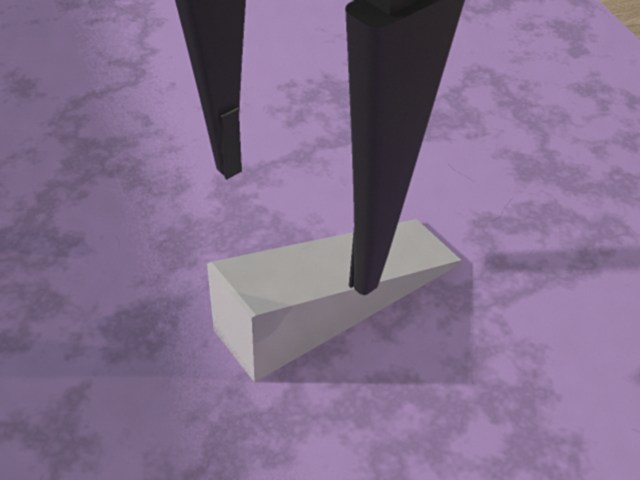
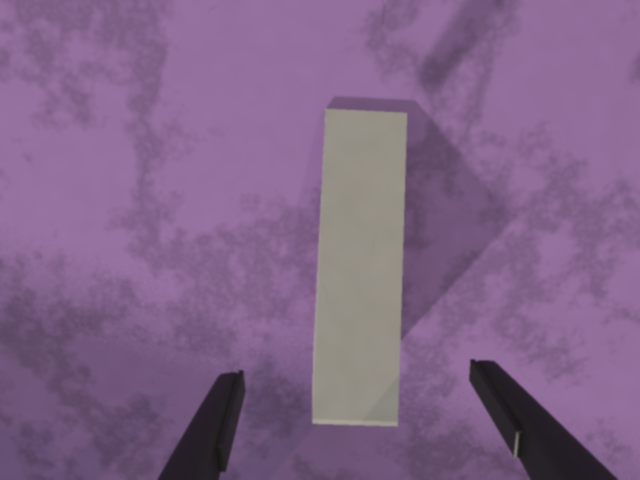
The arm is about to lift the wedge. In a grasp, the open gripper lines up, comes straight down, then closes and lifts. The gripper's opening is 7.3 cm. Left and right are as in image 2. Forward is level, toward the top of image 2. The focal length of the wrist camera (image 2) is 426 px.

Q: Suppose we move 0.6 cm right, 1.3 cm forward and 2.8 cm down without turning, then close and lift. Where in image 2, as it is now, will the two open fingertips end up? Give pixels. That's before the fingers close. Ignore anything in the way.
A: (269, 307) and (462, 298)

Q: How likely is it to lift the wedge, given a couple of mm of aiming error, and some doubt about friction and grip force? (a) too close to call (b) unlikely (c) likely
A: a

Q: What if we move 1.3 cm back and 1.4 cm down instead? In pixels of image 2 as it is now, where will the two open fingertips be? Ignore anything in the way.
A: (252, 389) and (452, 379)
